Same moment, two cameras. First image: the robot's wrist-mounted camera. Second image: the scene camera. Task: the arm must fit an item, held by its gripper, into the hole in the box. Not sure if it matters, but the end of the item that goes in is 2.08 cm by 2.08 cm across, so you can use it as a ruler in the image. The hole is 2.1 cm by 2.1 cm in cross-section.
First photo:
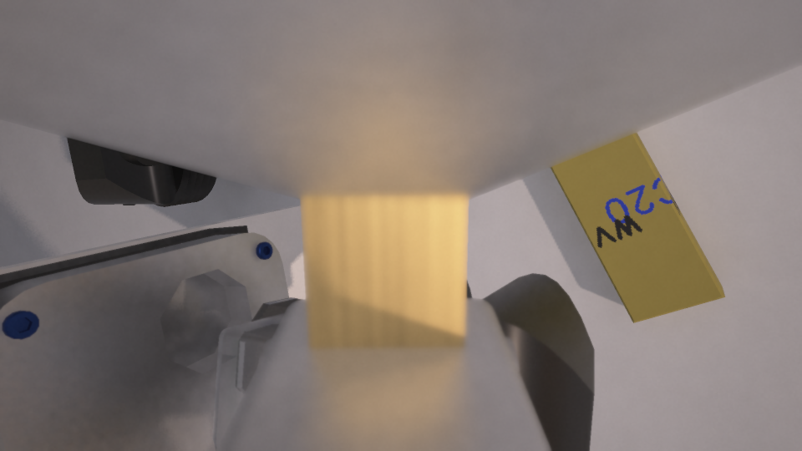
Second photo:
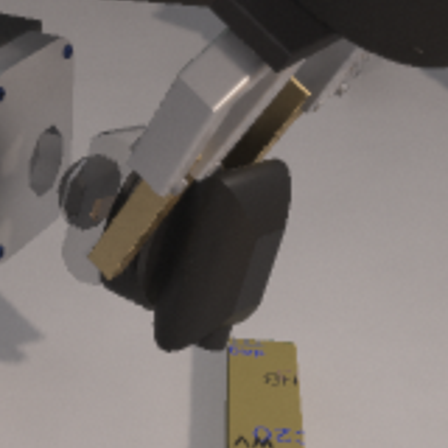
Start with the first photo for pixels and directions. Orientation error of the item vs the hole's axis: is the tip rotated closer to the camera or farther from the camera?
closer
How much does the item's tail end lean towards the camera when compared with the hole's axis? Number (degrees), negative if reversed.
-10.5
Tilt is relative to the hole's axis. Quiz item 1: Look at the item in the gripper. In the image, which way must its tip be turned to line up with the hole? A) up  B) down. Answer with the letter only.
B
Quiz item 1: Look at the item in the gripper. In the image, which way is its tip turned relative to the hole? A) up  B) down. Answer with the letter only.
A
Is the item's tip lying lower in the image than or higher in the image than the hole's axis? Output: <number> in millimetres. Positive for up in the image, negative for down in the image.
-4
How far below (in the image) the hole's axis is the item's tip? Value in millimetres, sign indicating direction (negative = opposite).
+4
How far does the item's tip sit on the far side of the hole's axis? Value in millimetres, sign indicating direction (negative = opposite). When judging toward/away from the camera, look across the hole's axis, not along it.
+5
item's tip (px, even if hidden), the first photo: (255, 345)
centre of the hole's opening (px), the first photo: (210, 320)
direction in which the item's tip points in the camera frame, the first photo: [-0.91, -0.08, 0.40]
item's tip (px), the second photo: (69, 181)
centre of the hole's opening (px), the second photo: (46, 161)
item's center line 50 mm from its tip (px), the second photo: (211, 248)
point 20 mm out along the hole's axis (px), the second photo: (105, 174)
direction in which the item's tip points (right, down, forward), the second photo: [-0.78, -0.39, 0.48]
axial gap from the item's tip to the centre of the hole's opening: 11 mm
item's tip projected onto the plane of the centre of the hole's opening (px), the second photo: (37, 174)
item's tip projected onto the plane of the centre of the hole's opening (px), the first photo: (224, 340)
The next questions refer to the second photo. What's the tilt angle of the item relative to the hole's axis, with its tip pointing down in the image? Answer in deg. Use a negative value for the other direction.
-10.4
